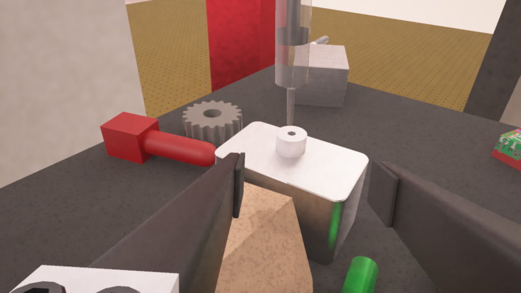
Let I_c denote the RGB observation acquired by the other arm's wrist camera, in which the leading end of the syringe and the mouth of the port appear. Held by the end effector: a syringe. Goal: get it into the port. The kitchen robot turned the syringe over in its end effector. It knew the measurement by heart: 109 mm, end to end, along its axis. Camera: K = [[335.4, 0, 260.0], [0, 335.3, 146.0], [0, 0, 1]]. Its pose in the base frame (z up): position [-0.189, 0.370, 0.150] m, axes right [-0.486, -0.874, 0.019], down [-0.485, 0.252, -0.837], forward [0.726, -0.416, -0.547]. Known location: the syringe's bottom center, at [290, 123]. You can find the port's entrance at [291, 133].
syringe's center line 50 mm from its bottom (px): [293, 22]
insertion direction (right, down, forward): [-0.02, 0.84, 0.55]
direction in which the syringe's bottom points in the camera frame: [0.02, 0.88, 0.48]
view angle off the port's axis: 59°
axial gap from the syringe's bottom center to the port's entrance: 8.5 mm
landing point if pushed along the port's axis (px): [289, 137]

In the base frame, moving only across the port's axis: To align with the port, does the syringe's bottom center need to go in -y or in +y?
-y

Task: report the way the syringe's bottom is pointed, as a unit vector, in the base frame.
[-0.08, 0.01, -1.00]

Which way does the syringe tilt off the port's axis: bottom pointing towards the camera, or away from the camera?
towards

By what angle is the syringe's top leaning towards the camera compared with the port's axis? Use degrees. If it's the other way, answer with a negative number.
-4

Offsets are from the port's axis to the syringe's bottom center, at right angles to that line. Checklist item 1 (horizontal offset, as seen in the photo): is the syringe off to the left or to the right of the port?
Left

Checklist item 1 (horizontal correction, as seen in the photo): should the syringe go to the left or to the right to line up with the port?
Right

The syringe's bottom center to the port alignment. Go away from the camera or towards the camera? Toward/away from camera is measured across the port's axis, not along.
away

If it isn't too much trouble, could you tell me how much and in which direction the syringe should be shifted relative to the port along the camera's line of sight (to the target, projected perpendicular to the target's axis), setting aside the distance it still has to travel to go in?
4.6 mm away from the camera

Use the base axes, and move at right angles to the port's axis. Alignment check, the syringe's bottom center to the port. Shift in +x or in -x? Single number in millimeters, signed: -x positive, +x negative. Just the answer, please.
-3.0

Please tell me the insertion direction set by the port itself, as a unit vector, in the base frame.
[0.00, 0.00, -1.00]
